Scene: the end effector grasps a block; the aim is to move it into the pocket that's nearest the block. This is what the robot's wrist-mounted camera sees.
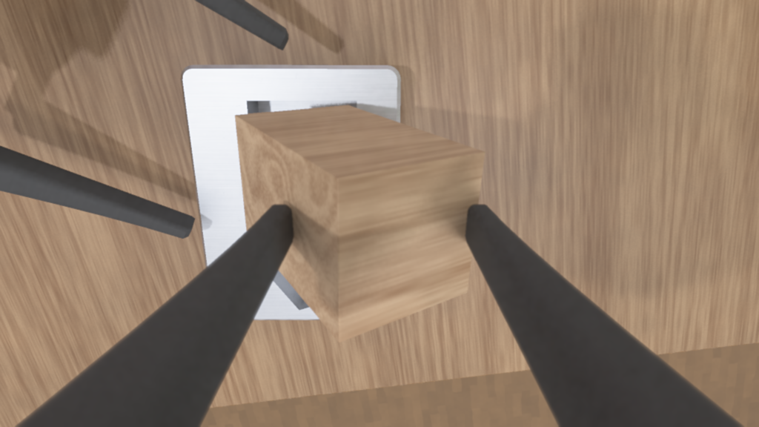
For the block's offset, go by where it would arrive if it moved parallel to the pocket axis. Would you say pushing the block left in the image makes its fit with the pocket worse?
No
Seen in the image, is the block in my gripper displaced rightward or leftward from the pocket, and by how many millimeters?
Rightward, 1.0 mm
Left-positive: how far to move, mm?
1.0 mm
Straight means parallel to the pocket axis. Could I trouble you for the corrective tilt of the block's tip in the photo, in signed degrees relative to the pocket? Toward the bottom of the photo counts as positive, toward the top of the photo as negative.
+5.4°
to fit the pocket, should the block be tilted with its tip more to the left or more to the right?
right
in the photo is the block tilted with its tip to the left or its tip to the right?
left
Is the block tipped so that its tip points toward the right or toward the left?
Its tip points toward the left.
